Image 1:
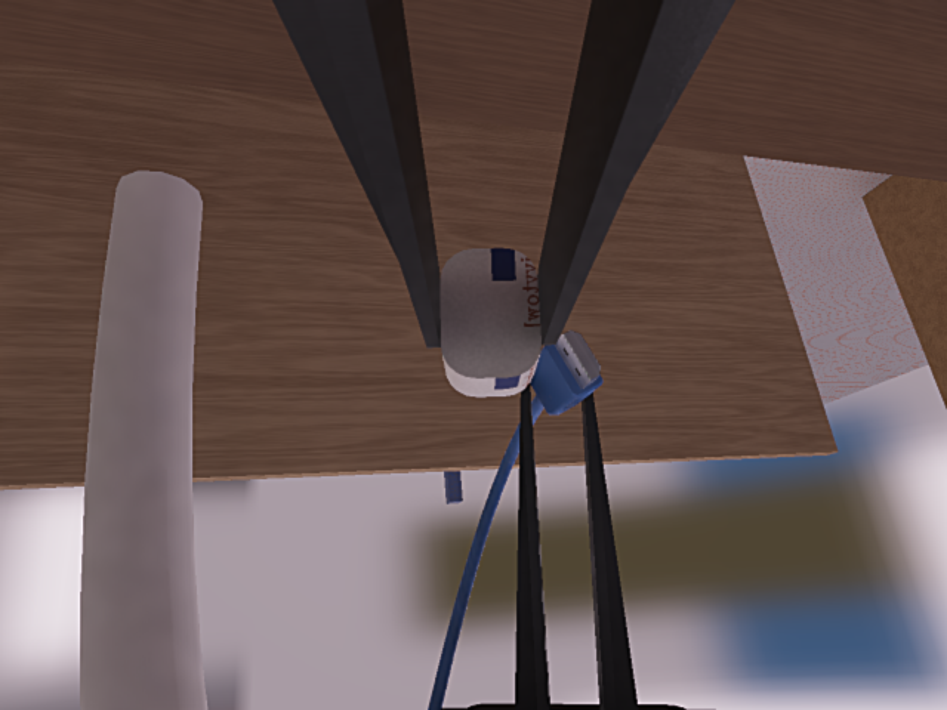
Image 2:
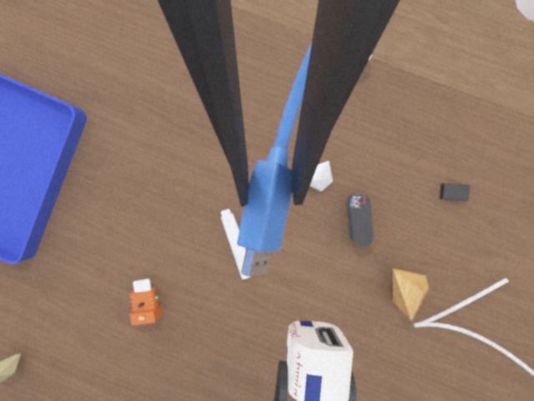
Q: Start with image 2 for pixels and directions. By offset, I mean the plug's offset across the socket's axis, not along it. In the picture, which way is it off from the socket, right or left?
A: left
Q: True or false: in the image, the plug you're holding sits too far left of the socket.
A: True
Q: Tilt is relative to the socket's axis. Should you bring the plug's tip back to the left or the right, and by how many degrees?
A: The right, 7°
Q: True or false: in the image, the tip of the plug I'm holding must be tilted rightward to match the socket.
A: True
